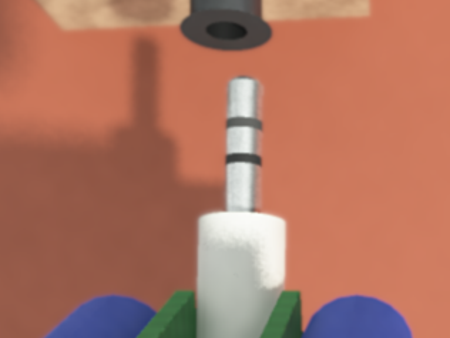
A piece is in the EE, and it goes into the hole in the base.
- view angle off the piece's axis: 70 degrees
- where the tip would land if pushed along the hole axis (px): (244, 32)
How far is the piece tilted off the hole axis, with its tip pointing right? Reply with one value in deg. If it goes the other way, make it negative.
1
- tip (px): (245, 80)
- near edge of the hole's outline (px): (226, 21)
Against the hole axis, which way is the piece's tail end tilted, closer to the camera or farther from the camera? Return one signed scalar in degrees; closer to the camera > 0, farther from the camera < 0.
-3
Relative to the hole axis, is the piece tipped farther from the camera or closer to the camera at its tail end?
farther
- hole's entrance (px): (226, 30)
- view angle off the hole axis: 64 degrees
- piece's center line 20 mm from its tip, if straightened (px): (246, 281)
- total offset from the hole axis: 2 mm
